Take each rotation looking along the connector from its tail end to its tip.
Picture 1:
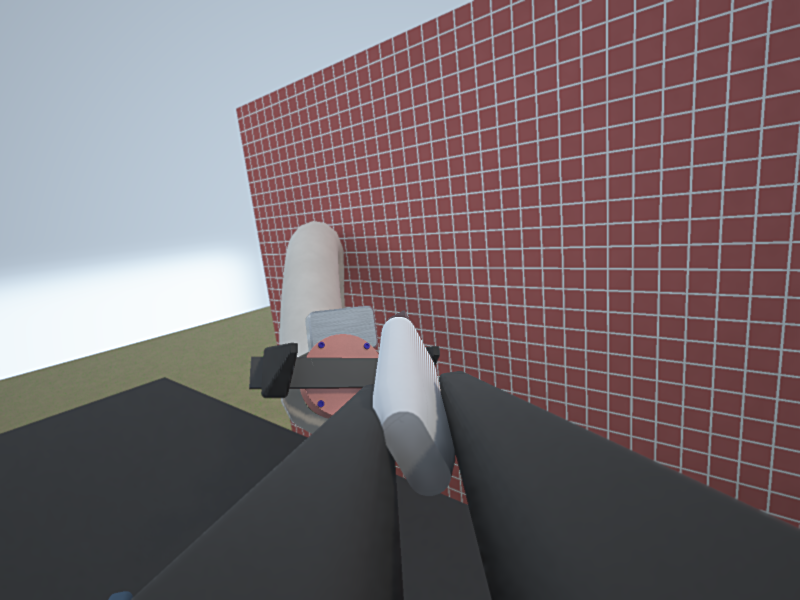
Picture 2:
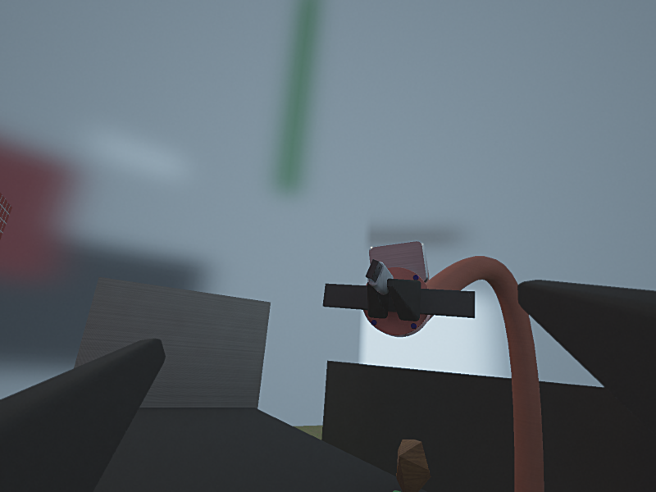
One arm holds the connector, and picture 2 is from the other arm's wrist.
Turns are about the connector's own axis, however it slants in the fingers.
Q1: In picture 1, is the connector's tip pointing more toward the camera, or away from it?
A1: Away
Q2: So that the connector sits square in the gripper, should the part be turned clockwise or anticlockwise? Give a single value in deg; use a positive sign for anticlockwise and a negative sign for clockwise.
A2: -19
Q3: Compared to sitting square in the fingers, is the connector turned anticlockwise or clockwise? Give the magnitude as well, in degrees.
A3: Anticlockwise, 19 degrees
